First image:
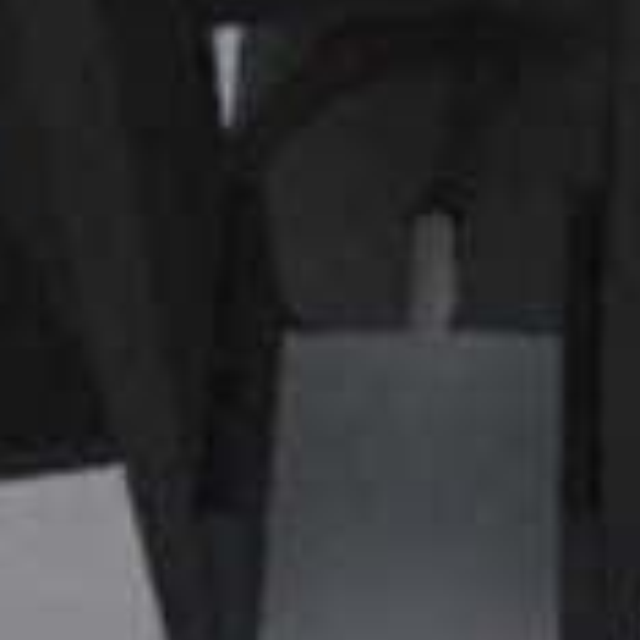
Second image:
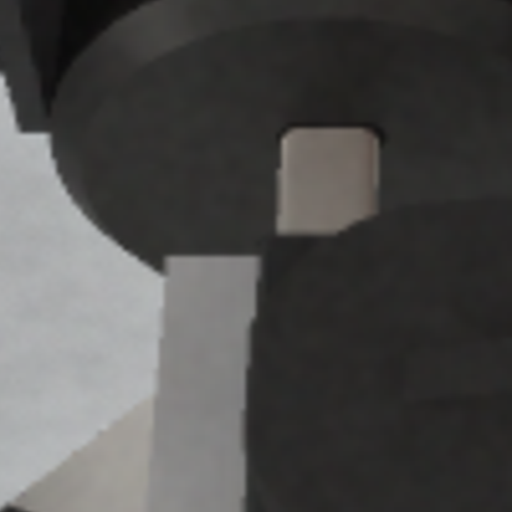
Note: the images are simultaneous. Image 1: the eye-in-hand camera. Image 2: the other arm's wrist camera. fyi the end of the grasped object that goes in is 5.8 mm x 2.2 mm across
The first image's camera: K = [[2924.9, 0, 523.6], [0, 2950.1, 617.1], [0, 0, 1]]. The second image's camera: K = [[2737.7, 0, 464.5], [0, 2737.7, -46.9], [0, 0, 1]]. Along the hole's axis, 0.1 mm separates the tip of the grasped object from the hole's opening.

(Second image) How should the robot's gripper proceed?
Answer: It's lined up and straight, so push it straight in.
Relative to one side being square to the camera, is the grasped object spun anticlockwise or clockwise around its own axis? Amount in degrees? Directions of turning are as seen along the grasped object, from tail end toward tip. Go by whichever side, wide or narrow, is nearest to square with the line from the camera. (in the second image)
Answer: 3.5° anticlockwise
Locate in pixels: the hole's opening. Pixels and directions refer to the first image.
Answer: (435, 238)
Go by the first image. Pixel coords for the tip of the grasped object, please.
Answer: (434, 241)
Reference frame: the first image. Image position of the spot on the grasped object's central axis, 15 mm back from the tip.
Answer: (425, 434)
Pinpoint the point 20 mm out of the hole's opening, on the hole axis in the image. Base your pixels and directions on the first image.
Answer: (424, 499)
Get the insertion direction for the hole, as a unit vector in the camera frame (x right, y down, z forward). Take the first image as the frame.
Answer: [0.02, -0.84, 0.55]
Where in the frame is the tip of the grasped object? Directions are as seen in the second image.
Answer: (330, 139)
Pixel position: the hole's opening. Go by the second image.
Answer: (331, 137)
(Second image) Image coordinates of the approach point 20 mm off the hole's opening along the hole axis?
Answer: (320, 429)
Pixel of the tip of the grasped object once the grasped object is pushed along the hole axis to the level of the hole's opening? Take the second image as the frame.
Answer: (330, 137)
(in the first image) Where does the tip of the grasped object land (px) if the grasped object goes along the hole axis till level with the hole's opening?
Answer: (434, 239)
